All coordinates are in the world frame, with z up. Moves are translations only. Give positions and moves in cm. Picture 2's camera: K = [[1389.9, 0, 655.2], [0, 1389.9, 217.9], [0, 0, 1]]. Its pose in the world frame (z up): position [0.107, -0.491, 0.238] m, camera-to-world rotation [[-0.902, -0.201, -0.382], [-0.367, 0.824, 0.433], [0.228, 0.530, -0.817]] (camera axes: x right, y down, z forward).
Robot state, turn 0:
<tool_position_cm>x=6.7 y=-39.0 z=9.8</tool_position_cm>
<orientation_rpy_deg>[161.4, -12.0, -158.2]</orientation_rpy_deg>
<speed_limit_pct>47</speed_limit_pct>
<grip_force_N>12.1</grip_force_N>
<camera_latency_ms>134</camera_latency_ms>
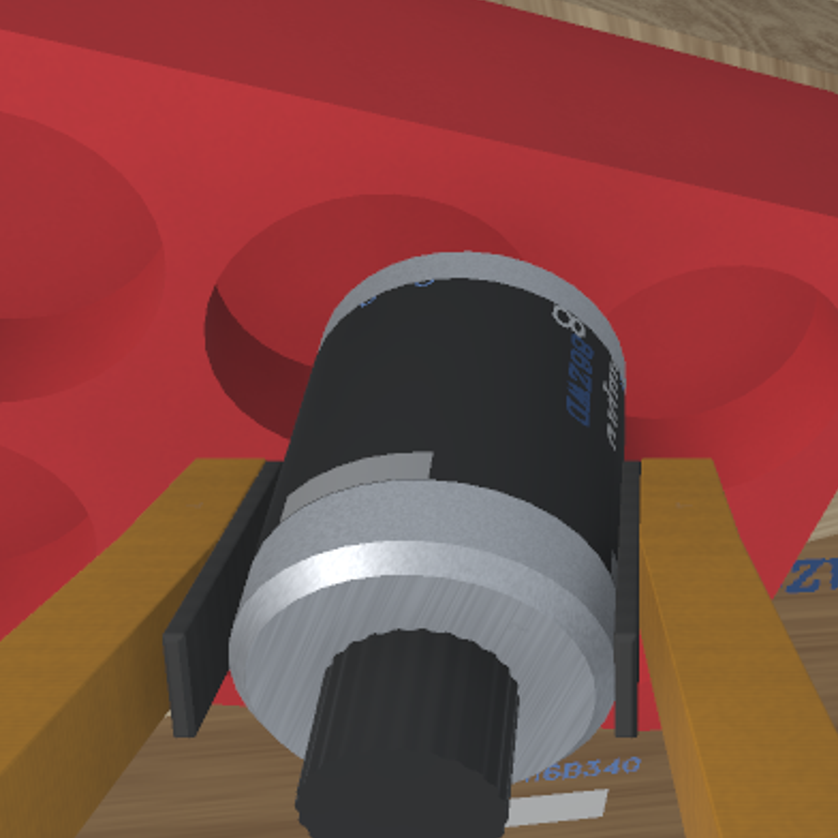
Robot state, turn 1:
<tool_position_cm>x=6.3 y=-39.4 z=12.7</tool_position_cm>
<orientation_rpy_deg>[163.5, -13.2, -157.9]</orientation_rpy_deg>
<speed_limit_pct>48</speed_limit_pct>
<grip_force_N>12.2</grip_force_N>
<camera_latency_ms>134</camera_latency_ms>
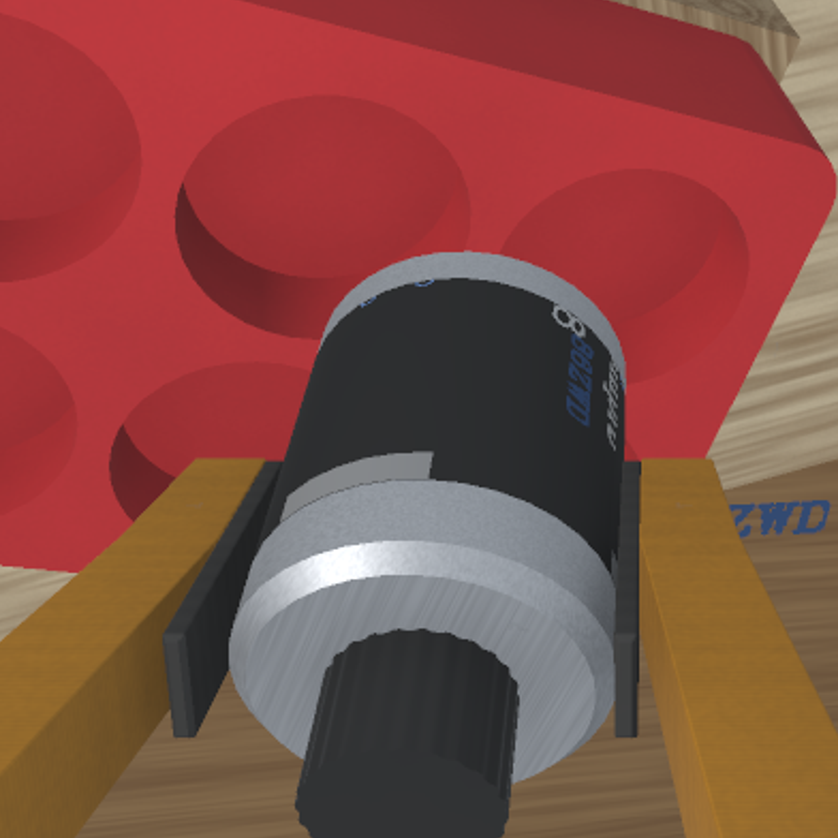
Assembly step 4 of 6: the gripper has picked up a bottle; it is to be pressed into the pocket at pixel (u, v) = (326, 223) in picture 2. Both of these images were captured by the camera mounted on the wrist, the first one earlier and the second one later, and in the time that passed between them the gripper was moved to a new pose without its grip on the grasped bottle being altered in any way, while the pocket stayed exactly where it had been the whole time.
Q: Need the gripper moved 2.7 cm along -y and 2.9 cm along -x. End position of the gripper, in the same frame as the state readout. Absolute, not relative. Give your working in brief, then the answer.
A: Now at x=6.3 y=-39.4 z=12.7
Move by x=-2.9 y=-2.7 z=0.0
x: 6.3 - 2.9 = 3.4
y: -39.4 - 2.7 = -42.1
z: 12.7 + 0.0 = 12.7
So: x=3.4 y=-42.1 z=12.7
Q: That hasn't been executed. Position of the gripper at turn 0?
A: x=6.7 y=-39.0 z=9.8
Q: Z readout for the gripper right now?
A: 12.7 cm
